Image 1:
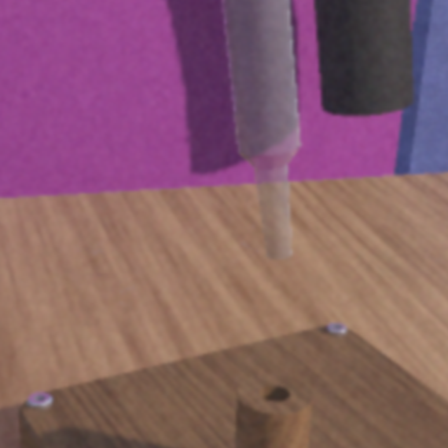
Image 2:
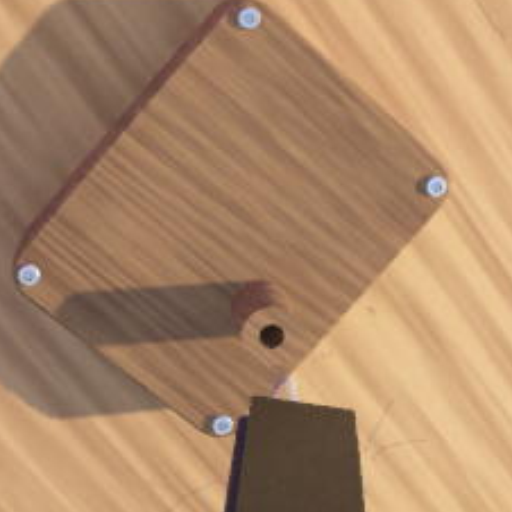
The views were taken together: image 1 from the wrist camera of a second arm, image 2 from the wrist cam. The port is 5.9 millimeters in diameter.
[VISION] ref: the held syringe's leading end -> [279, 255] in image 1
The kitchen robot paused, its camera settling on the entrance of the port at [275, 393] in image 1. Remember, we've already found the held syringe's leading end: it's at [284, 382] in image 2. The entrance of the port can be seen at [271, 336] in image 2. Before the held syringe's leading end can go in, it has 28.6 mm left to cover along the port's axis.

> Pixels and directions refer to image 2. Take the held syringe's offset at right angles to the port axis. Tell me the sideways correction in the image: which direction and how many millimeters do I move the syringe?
Right, 1.2 mm

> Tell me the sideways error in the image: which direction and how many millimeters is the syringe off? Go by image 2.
Left, 1.2 mm

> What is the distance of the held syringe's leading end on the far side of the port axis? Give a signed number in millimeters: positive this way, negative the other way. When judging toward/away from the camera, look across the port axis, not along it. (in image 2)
0.0

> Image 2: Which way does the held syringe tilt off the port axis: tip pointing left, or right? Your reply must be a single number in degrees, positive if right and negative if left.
9
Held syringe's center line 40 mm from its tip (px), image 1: [257, 20]
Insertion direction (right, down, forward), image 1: [-0.06, 0.88, 0.47]
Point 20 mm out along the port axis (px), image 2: [283, 366]
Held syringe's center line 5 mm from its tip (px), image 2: [284, 391]
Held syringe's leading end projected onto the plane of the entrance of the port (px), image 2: [267, 338]
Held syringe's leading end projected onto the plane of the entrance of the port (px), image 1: [269, 393]

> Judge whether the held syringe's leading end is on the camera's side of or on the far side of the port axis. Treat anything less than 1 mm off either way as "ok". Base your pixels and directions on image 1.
ok
